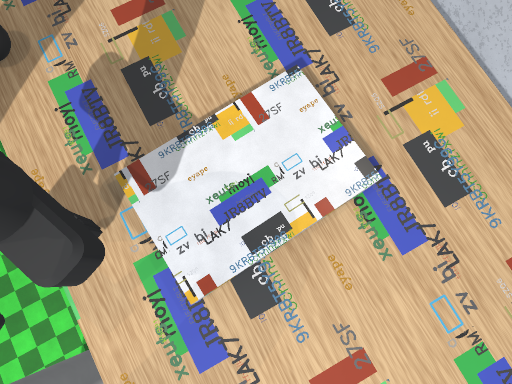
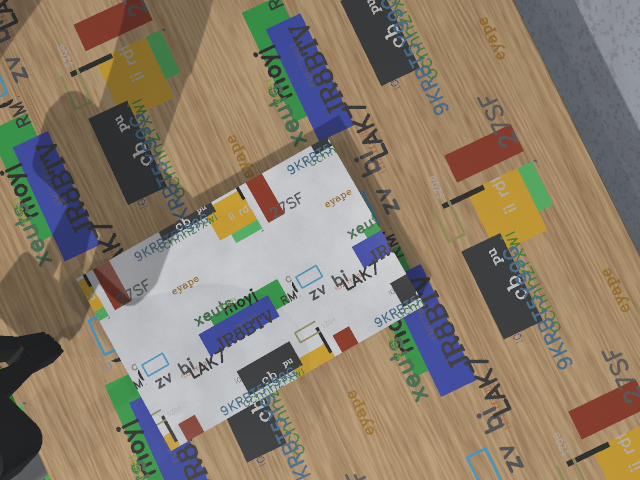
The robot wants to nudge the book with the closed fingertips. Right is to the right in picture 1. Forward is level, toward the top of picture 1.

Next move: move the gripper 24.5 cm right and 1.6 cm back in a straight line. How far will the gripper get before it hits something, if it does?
About 4.8 cm
